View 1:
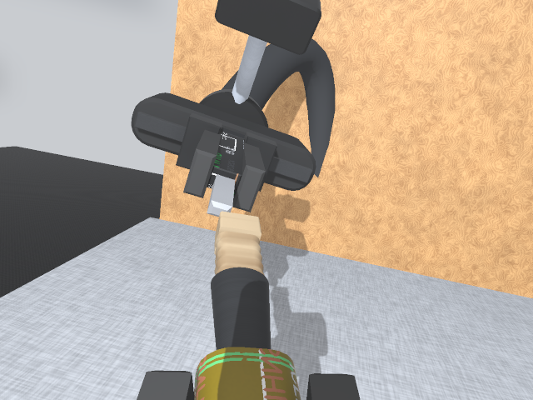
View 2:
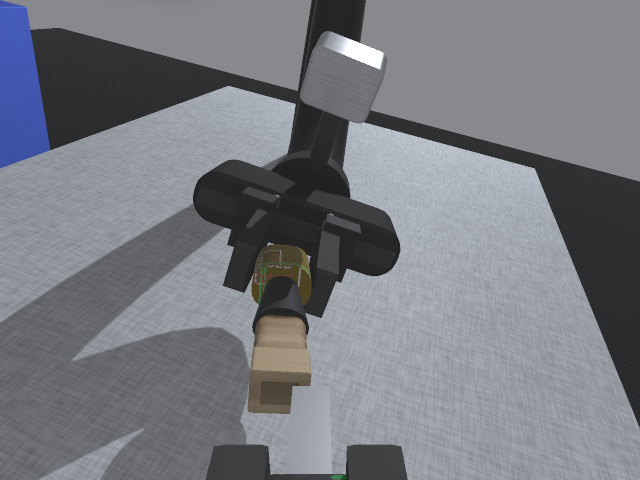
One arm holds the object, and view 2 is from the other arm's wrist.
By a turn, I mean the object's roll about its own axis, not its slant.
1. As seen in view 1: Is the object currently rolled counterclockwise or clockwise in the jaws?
Clockwise
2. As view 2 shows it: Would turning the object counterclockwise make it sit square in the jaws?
No
